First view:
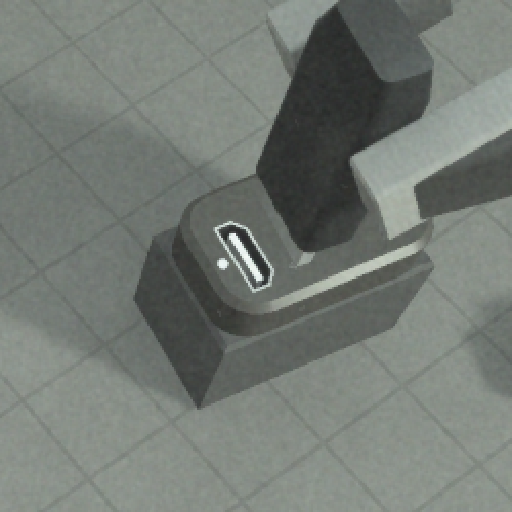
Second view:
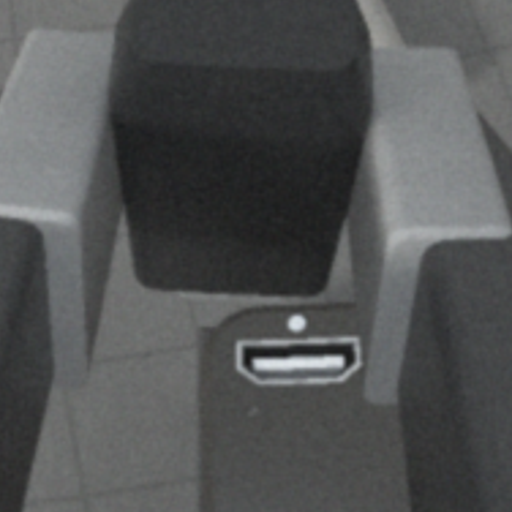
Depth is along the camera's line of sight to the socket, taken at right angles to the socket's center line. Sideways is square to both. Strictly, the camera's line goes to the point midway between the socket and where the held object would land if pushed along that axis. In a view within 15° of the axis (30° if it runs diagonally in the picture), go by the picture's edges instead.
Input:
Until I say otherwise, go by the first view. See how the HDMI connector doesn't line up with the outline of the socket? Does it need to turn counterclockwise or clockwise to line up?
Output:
counterclockwise

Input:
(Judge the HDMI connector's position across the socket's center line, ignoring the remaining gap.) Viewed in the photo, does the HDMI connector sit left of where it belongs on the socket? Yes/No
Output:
No

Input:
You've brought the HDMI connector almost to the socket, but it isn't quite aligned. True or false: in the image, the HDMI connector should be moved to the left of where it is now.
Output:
True

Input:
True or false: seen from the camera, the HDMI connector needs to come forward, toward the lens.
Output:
False
